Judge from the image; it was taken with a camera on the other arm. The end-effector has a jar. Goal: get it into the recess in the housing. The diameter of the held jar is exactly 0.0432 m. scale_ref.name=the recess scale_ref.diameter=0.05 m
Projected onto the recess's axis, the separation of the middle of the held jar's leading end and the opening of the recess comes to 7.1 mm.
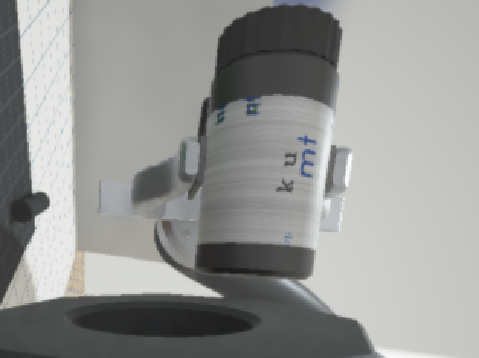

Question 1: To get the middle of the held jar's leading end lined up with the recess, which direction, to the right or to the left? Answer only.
Left
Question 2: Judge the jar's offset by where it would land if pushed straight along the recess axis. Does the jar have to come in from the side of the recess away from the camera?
Yes
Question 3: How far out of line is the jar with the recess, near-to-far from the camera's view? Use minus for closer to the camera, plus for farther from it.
+51.7 mm
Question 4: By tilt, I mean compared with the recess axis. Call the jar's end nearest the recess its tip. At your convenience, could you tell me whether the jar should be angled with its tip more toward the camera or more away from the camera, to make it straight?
Away
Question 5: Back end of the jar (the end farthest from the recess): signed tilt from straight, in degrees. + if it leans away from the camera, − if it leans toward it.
6°
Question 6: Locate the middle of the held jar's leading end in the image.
(250, 276)
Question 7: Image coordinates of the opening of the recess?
(161, 314)
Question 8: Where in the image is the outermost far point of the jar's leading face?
(246, 277)
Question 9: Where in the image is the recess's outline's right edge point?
(253, 319)
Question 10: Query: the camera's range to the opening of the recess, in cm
11.7 cm
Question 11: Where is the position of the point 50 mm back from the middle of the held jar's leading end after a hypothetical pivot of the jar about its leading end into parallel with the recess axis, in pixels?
(263, 130)
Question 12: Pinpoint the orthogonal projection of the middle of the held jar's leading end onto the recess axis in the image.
(162, 289)
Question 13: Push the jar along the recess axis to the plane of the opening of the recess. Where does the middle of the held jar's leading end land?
(249, 295)
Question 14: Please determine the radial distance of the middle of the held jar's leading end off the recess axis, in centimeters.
5.85 cm
